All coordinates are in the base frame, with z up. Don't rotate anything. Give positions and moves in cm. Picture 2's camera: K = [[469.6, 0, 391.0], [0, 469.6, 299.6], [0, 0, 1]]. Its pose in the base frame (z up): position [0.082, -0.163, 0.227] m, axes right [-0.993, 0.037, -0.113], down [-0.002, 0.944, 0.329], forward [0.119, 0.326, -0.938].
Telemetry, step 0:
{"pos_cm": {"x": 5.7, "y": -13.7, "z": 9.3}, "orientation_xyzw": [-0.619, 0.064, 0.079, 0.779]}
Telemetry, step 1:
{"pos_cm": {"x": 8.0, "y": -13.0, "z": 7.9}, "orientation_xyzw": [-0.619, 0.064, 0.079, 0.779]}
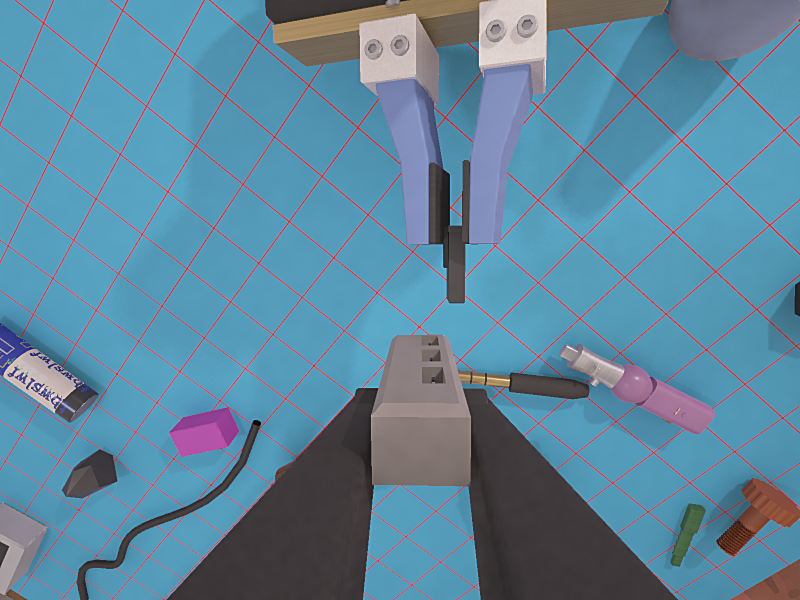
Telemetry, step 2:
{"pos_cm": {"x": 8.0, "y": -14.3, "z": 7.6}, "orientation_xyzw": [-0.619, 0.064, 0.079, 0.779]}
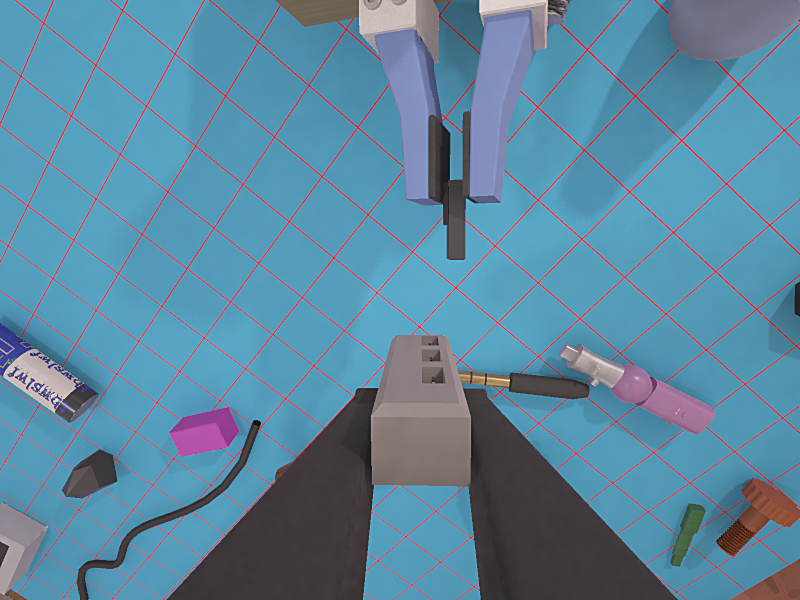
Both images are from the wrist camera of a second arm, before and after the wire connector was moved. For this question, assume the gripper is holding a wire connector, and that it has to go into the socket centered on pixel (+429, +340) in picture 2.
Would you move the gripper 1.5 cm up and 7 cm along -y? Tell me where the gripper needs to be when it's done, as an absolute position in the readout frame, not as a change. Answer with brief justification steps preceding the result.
Now at {"x": 8.0, "y": -14.3, "z": 7.6}
Move by {"x": 0.0, "y": -7.0, "z": 1.5}
x: 8.0 + 0.0 = 8.0
y: -14.3 - 7.0 = -21.3
z: 7.6 + 1.5 = 9.1
So: {"x": 8.0, "y": -21.3, "z": 9.1}
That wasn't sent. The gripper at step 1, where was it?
{"x": 8.0, "y": -13.0, "z": 7.9}
